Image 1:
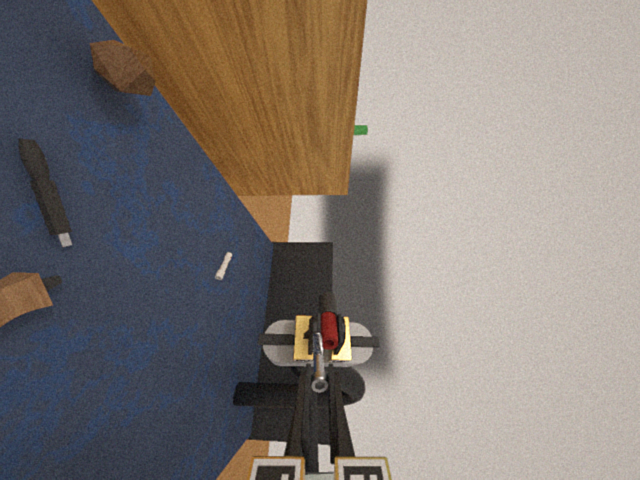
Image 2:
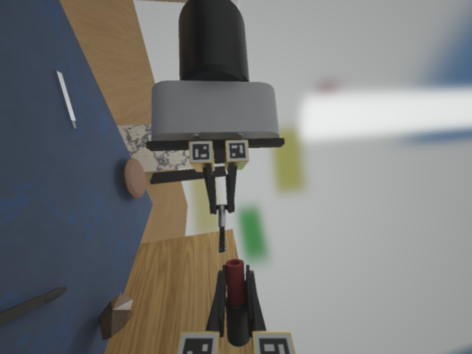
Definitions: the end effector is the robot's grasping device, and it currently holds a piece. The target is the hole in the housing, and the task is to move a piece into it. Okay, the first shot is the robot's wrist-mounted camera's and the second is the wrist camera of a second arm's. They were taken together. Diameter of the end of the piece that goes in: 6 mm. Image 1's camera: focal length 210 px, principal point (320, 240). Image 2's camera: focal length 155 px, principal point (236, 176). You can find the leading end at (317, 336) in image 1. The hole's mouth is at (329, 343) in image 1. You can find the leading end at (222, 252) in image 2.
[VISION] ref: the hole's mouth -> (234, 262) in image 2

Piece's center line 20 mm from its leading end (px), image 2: (222, 225)
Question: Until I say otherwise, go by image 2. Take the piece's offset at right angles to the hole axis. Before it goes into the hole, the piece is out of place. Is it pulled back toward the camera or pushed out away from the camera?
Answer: Pushed out
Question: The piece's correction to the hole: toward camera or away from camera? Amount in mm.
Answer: Toward camera, 11 mm.
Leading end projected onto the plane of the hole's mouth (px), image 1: (317, 331)
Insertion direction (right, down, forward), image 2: [0.06, 0.99, -0.11]
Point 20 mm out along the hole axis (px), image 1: (330, 371)
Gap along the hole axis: 4 mm
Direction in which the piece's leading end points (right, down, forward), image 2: [0.03, 0.95, -0.31]
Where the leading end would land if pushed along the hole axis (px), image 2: (222, 257)
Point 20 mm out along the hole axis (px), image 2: (232, 232)
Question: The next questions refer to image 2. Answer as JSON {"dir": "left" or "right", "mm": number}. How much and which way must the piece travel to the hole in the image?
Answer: {"dir": "right", "mm": 9}
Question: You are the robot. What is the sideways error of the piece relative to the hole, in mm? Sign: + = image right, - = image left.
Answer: -9 mm
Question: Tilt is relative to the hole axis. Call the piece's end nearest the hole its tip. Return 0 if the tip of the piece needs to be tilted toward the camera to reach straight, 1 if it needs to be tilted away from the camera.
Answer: 1
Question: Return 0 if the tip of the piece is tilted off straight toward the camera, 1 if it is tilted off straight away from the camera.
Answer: 0
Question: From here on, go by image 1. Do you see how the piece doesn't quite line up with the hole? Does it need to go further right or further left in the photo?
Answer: It needs to go further right.
